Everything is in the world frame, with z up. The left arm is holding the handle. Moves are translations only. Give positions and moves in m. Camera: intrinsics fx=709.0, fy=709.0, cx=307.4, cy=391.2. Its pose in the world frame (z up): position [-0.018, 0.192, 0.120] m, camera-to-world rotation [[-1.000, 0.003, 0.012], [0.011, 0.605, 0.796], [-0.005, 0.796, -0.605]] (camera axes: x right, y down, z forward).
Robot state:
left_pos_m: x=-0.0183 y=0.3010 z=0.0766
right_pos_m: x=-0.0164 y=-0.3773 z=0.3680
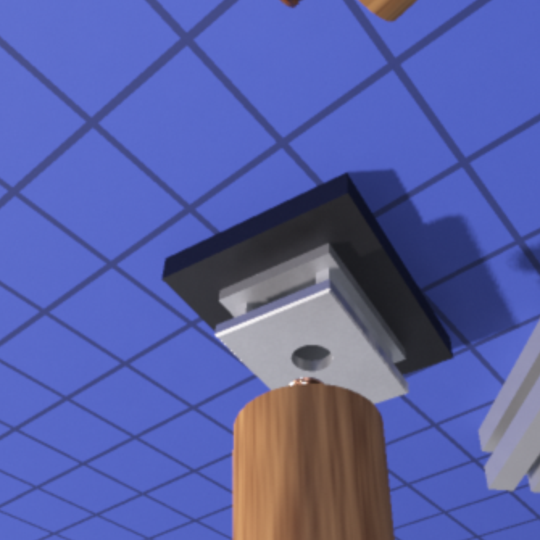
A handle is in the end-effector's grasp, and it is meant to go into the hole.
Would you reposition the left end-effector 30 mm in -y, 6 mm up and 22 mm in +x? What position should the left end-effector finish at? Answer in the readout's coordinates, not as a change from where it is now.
x=0.0037 y=0.2710 z=0.0826
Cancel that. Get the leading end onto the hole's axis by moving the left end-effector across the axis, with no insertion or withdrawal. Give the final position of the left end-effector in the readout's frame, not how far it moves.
x=-0.0193 y=0.3087 z=0.0766
